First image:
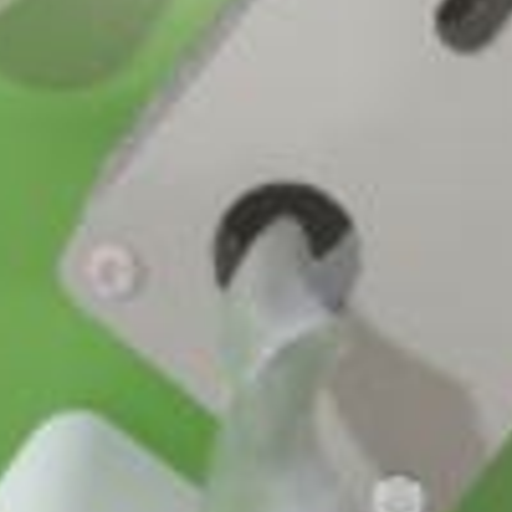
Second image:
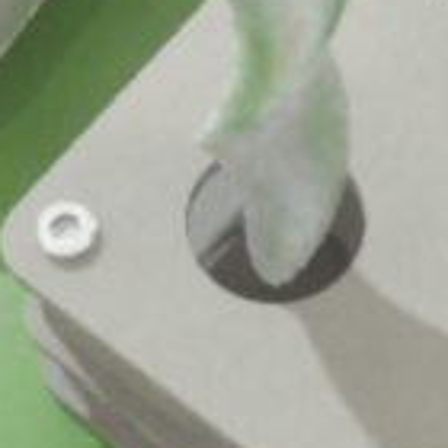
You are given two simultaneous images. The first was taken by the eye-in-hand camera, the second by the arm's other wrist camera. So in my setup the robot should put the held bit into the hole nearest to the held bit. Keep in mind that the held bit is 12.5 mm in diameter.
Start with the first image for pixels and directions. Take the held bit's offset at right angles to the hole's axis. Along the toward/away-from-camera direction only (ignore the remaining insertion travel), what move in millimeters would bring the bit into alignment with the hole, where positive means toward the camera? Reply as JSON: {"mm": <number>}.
{"mm": 1.1}
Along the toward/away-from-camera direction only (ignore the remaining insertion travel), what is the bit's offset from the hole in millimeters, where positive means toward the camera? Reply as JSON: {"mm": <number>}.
{"mm": -1.1}
